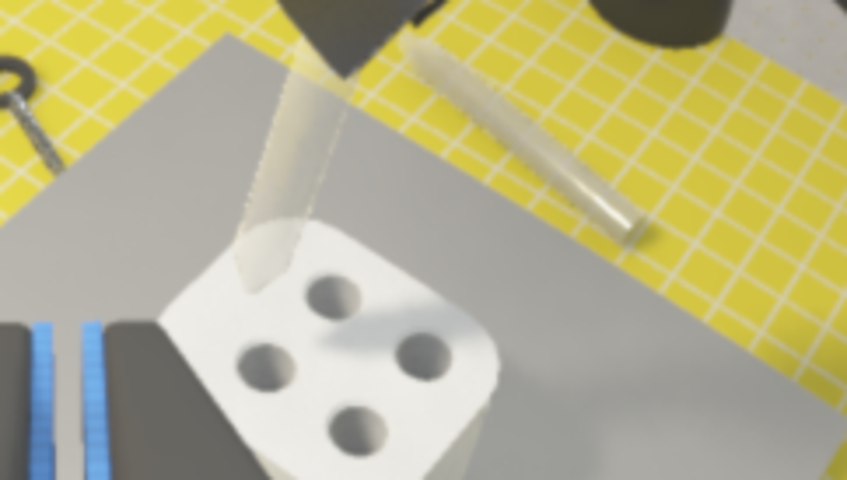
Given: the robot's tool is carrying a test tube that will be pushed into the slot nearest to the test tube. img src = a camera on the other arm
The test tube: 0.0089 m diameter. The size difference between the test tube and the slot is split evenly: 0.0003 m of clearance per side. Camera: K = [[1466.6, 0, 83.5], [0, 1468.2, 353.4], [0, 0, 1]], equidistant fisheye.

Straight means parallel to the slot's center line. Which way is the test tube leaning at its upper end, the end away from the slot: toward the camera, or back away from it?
Back away from it
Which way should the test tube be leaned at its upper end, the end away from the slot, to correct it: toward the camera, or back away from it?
Toward the camera
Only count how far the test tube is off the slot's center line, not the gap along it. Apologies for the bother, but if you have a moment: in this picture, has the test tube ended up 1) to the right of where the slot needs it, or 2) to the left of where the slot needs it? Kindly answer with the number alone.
2
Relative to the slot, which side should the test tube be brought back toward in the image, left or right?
Right
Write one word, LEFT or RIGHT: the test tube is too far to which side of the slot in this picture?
LEFT
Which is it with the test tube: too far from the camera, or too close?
Too far from the camera, 2 mm.
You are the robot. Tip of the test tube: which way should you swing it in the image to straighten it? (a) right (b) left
a
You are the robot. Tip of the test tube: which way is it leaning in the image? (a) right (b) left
b
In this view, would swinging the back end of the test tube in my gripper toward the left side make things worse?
No
